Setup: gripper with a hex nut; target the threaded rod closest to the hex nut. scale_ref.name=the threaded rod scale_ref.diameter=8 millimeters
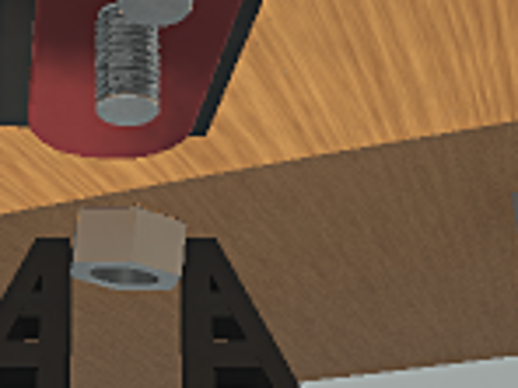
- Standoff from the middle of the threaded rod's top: 11.8 mm
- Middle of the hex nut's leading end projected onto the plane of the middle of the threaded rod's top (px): (129, 136)
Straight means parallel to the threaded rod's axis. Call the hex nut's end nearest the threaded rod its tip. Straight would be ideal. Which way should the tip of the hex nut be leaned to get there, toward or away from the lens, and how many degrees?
Away from the lens, 5.3°
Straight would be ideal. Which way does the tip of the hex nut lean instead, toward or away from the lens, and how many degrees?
Toward the lens, 5.3°
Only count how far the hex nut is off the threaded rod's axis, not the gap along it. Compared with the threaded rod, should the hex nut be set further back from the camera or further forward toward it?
Further forward
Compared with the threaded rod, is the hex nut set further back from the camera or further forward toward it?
Further back
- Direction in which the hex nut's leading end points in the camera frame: [0.11, -0.96, 0.25]
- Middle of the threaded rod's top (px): (127, 111)
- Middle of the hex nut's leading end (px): (129, 222)
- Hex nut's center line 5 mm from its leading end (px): (125, 262)
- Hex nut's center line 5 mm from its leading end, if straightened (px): (129, 261)
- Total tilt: 8.1 degrees
